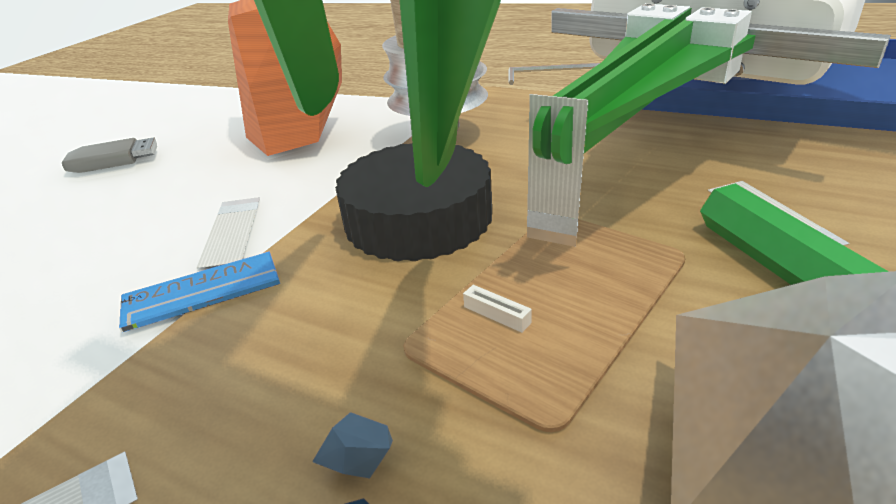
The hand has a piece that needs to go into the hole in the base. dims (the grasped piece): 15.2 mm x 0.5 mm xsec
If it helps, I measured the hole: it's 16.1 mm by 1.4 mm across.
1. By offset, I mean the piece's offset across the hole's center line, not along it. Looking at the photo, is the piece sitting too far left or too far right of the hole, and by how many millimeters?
Too far right, 15.7 mm

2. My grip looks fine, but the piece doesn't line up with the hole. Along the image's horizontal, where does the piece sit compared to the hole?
To the right of it.

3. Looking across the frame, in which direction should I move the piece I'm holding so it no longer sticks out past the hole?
To the left.

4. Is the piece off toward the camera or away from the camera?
away from the camera

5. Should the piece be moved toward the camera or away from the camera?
toward the camera

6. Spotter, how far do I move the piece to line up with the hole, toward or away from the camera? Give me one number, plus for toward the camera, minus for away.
+24.8 mm

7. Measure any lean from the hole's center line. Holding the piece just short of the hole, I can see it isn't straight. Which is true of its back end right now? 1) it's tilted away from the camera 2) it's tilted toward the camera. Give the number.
2

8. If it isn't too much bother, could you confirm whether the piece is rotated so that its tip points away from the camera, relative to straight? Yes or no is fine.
Yes

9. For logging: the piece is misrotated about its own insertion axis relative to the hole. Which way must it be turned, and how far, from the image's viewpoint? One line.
clockwise 14 degrees

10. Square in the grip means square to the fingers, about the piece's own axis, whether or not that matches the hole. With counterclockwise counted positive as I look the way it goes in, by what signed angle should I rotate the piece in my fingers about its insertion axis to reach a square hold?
-14°
